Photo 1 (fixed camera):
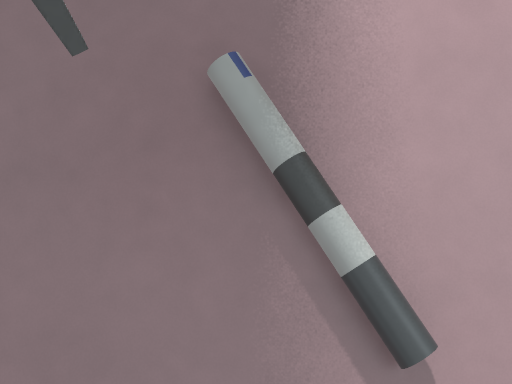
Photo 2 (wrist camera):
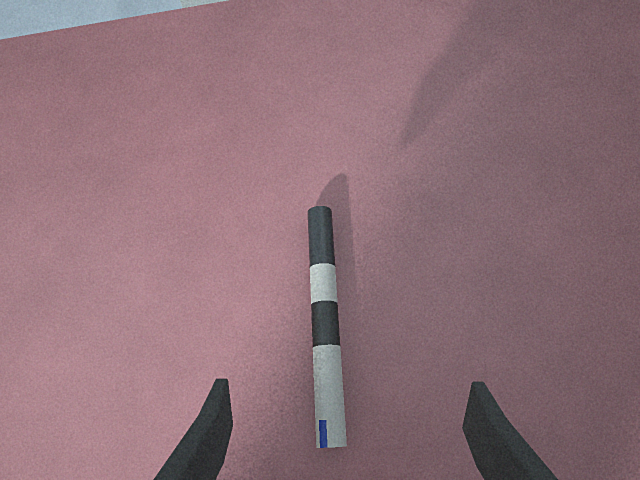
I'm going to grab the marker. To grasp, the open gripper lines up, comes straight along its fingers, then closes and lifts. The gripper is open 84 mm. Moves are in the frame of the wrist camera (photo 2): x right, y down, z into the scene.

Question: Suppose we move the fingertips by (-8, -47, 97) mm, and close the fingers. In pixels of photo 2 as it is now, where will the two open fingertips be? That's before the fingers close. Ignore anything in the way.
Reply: (252, 259) and (394, 261)

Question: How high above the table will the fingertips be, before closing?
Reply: 23 mm

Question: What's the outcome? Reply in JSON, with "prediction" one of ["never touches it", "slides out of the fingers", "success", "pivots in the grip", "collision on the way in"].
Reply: {"prediction": "slides out of the fingers"}

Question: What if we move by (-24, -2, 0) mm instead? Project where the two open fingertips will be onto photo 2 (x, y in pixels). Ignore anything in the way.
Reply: (162, 397) and (398, 400)
